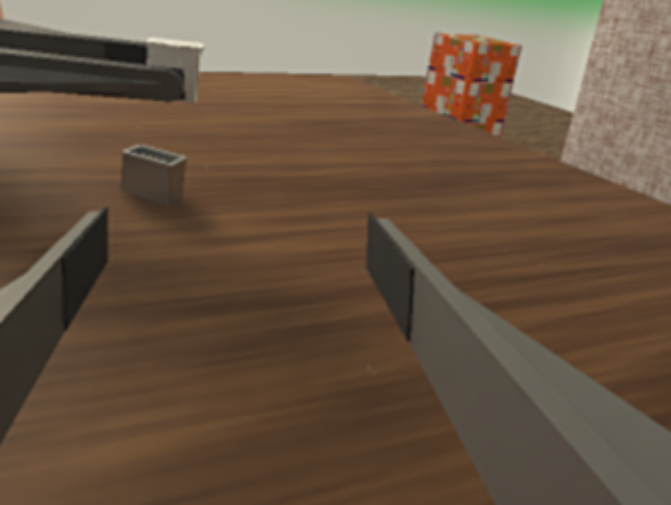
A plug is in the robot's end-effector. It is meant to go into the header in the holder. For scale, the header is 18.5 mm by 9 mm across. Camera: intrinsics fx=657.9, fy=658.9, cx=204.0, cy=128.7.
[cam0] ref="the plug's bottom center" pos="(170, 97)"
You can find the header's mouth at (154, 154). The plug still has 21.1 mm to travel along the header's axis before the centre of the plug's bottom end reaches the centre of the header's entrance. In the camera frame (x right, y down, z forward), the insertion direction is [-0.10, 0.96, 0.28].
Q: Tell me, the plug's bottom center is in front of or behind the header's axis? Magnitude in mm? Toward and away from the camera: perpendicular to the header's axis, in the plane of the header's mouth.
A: Unclear from this view: somewhere between 7 mm in front and 3 mm behind. A closer look or another angle would help.
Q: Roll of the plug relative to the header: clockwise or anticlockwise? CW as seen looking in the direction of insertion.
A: anticlockwise
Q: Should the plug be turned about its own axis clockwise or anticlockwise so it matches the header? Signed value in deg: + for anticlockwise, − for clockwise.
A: -23
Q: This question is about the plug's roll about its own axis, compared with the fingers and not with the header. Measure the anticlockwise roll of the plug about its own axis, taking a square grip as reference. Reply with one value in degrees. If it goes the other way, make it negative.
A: 8
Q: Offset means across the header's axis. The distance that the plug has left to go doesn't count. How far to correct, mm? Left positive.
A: 4 mm
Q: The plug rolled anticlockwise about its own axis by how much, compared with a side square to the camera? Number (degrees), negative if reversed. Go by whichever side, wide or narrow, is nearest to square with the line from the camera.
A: -7
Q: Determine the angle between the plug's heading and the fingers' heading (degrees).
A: 93
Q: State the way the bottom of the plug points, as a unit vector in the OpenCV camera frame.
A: [-0.10, 0.96, 0.28]
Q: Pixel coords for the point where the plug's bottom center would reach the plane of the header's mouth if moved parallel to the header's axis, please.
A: (166, 153)
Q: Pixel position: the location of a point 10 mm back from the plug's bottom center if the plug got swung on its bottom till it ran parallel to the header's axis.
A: (173, 70)
